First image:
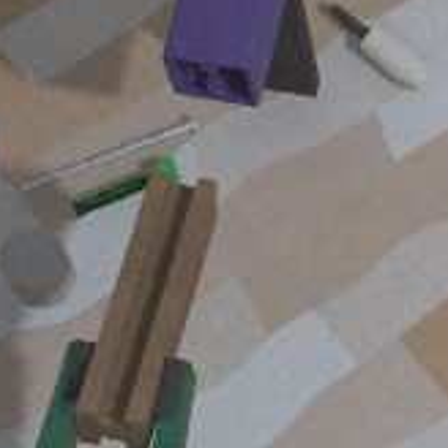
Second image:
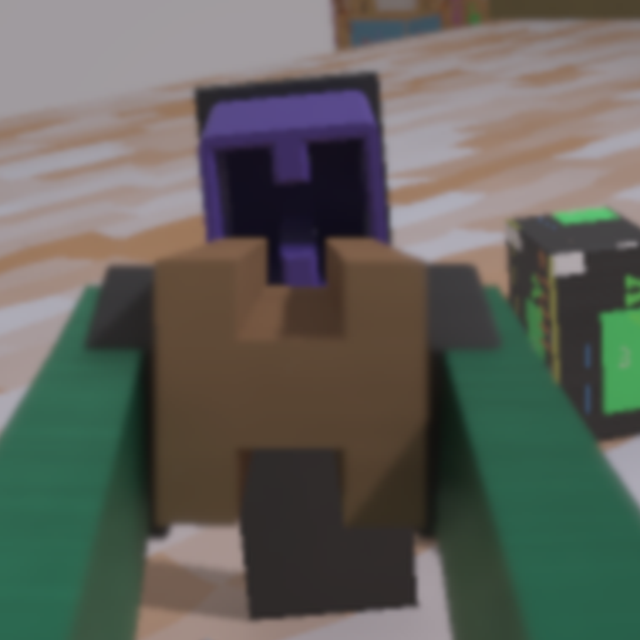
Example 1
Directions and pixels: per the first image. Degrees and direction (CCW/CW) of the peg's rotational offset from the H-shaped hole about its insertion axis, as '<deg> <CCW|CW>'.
5 CW
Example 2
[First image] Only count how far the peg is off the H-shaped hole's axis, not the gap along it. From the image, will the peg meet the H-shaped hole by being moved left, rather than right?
Yes
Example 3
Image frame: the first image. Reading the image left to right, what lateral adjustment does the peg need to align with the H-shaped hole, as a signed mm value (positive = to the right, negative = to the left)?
-0.8 mm
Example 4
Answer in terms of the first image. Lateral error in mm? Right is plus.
0.8 mm
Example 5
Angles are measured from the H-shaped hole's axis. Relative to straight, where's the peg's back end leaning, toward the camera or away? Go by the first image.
It's leaning toward the camera.
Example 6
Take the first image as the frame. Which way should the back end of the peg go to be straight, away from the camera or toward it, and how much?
Away from the camera, 11 degrees.
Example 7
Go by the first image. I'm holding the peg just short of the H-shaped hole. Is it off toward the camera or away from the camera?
It's off away from the camera.
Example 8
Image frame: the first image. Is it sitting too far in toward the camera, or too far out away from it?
Too far out away from it
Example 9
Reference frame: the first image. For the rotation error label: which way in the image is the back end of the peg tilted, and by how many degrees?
Left, 2°
